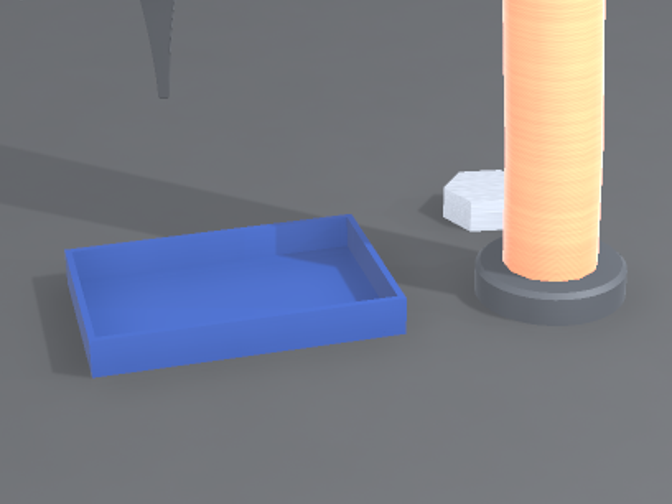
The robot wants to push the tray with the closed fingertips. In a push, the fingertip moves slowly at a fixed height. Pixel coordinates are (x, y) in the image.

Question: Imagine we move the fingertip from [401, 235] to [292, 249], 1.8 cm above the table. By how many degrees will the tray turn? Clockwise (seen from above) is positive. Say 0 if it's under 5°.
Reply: -8
